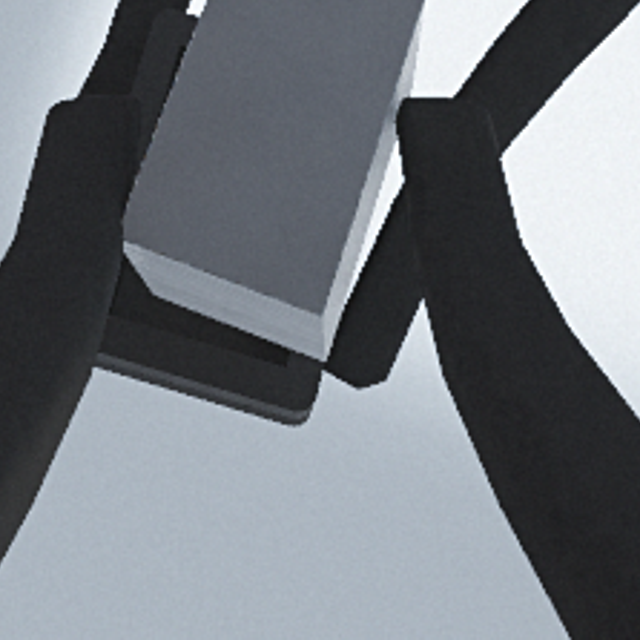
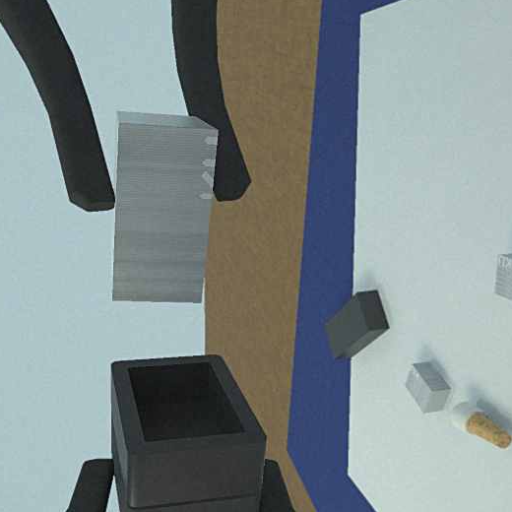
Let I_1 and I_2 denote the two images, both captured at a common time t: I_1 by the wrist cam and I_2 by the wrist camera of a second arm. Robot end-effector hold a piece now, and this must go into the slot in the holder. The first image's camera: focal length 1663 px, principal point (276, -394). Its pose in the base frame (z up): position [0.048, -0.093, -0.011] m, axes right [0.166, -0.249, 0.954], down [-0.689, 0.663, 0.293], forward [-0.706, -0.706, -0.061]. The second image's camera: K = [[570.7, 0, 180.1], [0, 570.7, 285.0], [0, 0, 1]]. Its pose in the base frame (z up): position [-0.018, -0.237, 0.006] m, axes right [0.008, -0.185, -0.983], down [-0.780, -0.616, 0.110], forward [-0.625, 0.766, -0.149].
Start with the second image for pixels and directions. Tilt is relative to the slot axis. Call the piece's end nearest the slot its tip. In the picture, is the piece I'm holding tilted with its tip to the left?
Yes
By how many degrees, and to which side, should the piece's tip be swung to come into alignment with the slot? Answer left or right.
2 degrees, right
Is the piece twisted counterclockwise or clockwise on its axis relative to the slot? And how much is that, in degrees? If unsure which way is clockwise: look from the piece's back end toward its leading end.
clockwise, 5°
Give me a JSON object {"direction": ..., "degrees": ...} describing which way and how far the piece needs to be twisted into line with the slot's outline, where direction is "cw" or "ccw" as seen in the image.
{"direction": "ccw", "degrees": 5}
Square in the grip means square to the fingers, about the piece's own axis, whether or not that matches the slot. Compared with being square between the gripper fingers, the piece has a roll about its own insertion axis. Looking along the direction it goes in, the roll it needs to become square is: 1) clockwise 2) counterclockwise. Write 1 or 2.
2
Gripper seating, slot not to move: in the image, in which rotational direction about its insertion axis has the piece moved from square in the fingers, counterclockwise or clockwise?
Clockwise
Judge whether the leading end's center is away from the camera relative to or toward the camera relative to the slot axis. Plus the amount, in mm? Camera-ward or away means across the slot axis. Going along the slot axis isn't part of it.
away, 0.8 mm
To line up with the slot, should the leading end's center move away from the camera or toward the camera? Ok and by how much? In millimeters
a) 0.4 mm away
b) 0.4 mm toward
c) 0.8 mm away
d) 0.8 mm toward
d
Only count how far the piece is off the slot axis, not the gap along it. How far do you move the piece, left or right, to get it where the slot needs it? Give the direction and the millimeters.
6.0 mm right
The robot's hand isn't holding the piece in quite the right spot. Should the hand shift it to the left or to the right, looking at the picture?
It should shift it to the right.
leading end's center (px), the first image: (286, 190)
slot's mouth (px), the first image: (230, 199)
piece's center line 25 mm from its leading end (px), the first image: (276, 120)
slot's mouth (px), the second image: (181, 397)
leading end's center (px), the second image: (152, 278)
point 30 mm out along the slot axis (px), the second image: (187, 247)
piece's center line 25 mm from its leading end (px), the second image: (161, 134)
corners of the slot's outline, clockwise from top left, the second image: (127, 367), (209, 362), (245, 432), (144, 442)
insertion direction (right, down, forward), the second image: [-0.04, 0.93, 0.36]
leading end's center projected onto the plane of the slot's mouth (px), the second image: (149, 394)
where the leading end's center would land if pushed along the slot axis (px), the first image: (283, 237)
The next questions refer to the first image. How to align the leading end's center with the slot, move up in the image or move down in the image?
up
